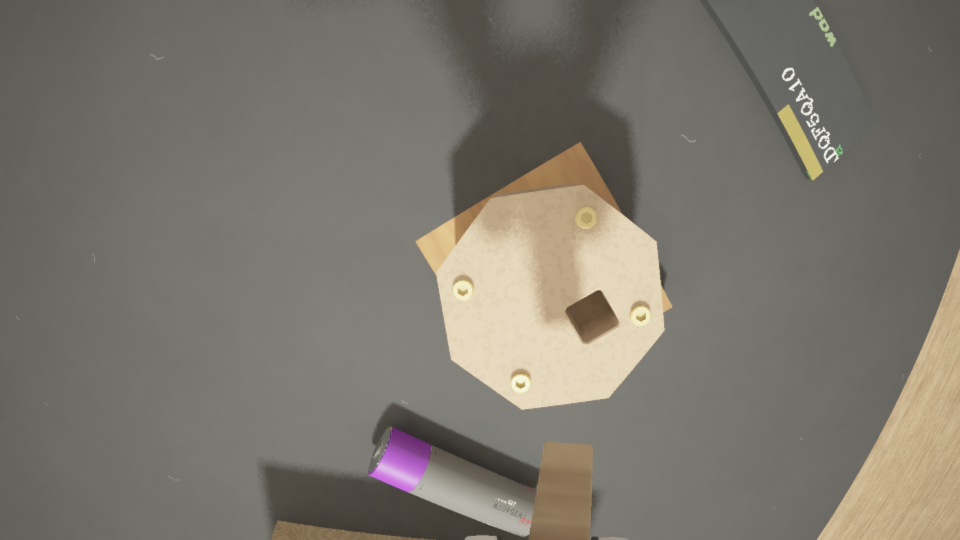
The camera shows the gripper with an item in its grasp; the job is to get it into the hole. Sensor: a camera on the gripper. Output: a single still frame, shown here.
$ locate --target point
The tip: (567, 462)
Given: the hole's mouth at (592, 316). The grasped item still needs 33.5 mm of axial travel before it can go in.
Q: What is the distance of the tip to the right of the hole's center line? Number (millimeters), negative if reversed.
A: -14.6
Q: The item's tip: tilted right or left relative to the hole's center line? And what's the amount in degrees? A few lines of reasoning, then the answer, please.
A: Tip at (567, 462)
20 mm back along its center line: (560, 526)
If it were straight, that would be at (573, 514)
The difference has a component of 16.2 px left
At about 5.4 px/mm, that's 16.2 / 5.4 = 3.0 mm
Its back end leans asin(3.0 / 20) = 9° that way, so its tip points right
Answer: 9° right
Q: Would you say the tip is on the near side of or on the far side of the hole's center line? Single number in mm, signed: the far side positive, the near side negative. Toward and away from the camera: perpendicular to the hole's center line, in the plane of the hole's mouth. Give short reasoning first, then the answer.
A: Tip at (567, 462), hole at (592, 316)
Gap along the axis ≈ 33.5 mm
Pushed straight in, it lands at (558, 402)
Its miss has a component of 73.4 px to the far side
Scale that way ≈ 3.53 px/mm
Offset = 73.4 / 3.53 = 20.8 mm
Answer: 20.8
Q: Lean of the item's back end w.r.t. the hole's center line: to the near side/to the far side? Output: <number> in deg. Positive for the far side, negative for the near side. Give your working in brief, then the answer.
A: If it were straight, the item would be seen about 30° from end-on
It's seen about 38° from end-on
Its back end leans 38 - 30 = 8° to the far side, so its tip points to the near side
Answer: 8
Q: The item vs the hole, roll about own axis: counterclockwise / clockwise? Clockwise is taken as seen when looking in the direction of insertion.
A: Clockwise
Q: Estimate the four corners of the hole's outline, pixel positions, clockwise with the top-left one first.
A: (563, 309), (601, 288), (621, 324), (584, 344)
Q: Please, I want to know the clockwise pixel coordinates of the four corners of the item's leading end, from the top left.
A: (543, 441), (593, 444), (589, 482), (541, 479)
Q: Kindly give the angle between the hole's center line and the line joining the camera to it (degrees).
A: 16
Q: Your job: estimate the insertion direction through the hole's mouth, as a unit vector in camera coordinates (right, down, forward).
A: [0.08, -0.17, 0.98]
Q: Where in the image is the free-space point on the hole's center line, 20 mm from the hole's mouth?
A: (603, 338)
